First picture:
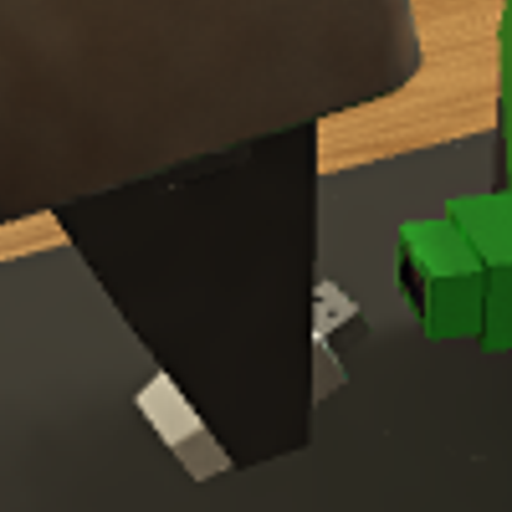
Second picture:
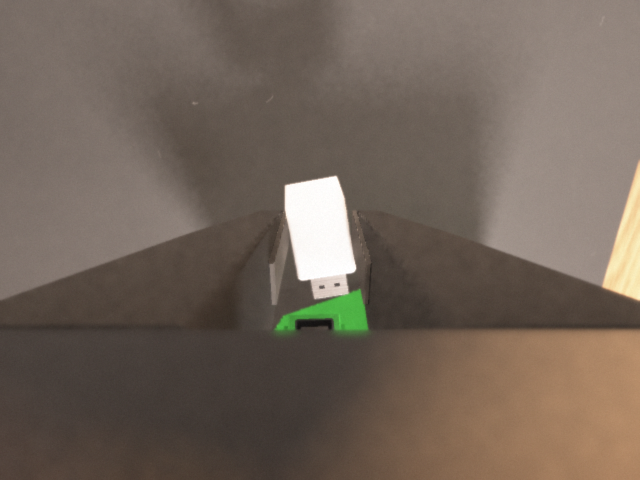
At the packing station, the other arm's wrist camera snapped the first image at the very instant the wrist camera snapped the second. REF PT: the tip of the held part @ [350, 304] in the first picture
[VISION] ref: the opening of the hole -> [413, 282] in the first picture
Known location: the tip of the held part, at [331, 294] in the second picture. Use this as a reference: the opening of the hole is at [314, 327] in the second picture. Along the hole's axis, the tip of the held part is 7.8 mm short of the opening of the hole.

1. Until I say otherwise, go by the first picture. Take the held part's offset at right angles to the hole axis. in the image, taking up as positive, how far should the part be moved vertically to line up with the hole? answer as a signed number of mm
+2 mm

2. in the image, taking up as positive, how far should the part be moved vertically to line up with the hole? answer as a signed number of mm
+2 mm

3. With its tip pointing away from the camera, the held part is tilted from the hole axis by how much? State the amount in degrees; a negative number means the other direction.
-7.7

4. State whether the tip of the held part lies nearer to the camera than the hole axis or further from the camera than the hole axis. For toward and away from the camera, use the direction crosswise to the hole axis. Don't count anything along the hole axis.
further

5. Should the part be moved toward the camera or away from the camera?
toward the camera

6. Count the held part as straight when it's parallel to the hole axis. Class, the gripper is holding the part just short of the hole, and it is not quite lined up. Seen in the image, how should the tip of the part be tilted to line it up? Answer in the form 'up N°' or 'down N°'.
down 28.5°

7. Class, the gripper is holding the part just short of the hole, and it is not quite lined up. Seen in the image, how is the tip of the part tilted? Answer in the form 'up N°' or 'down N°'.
up 28.5°
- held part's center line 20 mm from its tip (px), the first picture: [240, 386]
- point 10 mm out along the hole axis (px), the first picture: [346, 291]
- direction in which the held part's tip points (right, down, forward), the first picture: [0.79, -0.60, 0.09]
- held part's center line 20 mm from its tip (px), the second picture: [319, 227]
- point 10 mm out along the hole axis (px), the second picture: [314, 303]
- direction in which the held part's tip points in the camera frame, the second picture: [0.17, 0.97, 0.16]
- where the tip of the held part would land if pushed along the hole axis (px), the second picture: [331, 311]
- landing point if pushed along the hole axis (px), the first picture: [401, 297]
